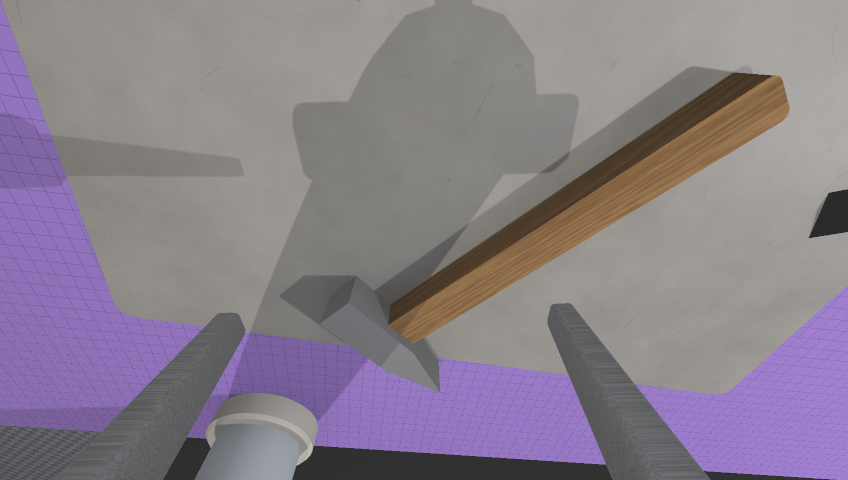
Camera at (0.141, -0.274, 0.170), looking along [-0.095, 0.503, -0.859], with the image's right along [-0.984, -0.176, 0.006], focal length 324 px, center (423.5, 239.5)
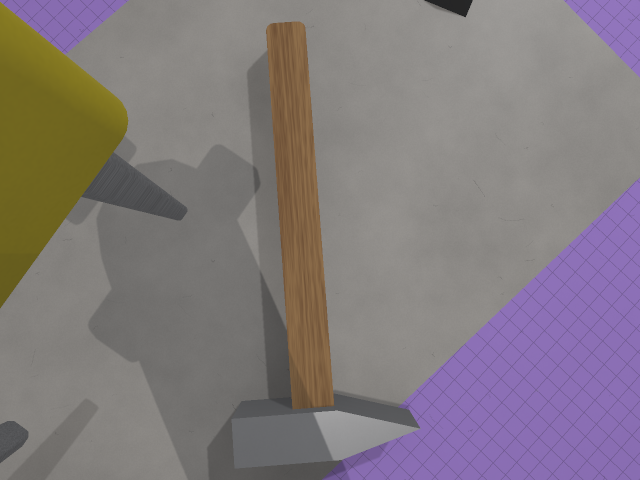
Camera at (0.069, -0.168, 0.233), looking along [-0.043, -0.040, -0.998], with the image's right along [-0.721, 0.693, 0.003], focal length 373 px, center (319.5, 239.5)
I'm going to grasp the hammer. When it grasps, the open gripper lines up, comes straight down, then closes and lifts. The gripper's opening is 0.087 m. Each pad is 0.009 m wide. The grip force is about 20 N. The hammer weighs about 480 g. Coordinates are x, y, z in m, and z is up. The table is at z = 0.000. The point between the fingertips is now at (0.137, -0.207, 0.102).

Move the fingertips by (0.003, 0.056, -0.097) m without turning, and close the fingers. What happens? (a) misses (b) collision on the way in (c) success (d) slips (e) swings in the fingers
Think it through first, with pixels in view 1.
Open fingertips: (320, 272) and (459, 268)
Their height above the table: 0.006 m
Way in: a finger hits the hammer at (461, 286).
Answer: b

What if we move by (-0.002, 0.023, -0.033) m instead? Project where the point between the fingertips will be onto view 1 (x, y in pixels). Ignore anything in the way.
(397, 303)

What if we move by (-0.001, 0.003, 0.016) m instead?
(394, 376)
